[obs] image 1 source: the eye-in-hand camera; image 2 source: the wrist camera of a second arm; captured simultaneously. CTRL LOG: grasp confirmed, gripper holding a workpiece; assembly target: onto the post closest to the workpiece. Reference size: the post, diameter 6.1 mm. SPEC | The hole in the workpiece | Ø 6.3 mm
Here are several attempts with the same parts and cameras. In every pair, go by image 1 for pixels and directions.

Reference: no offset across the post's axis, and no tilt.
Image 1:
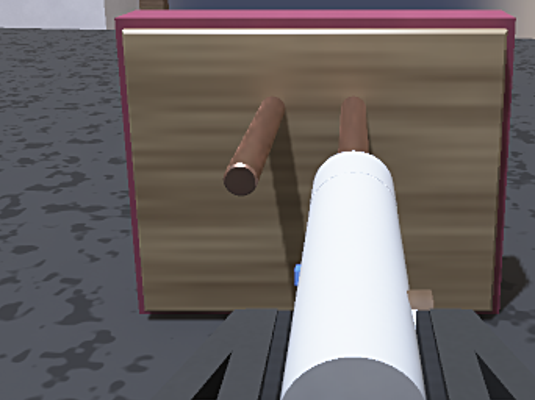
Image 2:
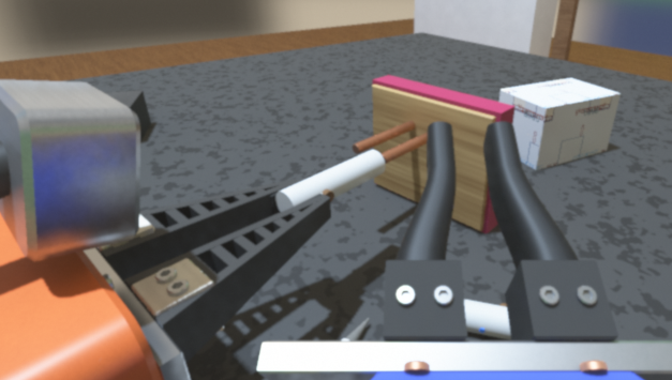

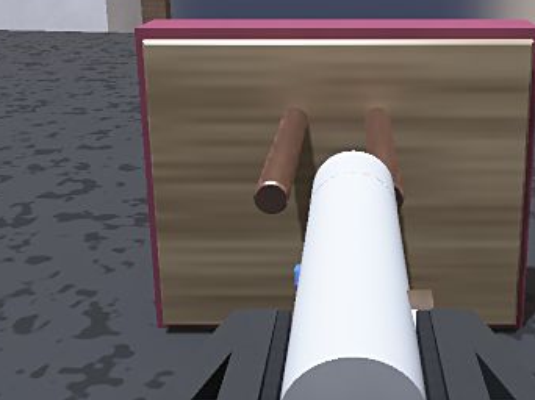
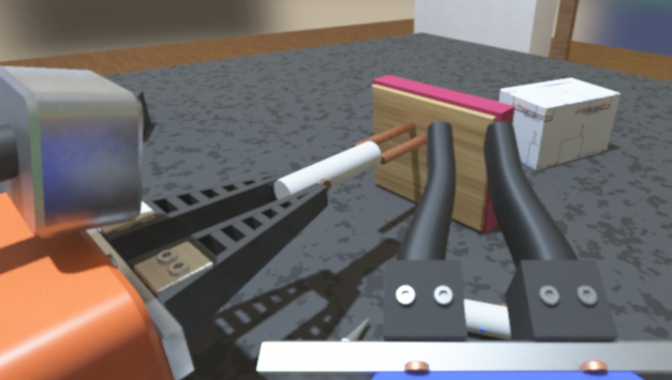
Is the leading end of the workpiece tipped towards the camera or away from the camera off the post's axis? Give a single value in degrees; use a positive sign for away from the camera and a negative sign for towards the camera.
0
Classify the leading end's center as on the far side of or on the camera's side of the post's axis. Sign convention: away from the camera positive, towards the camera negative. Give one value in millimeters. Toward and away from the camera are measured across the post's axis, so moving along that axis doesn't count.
-2
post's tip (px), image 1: (386, 198)
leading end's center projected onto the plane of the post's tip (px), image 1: (353, 187)

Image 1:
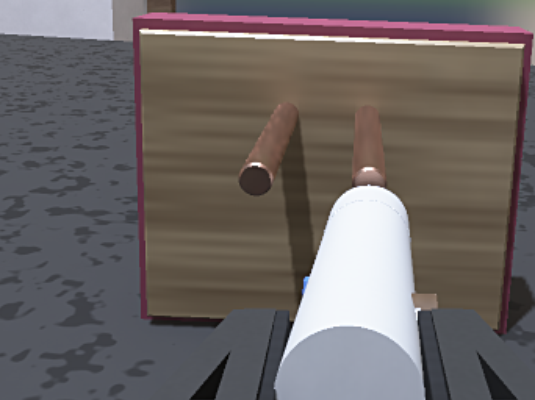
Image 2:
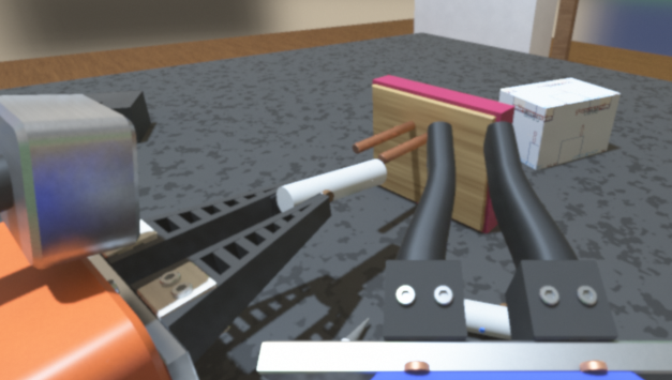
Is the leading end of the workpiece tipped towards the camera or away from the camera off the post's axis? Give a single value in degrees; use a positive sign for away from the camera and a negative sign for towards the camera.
7
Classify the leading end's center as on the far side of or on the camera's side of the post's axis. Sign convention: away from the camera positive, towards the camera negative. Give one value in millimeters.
6
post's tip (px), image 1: (369, 184)
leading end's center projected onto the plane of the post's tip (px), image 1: (368, 218)
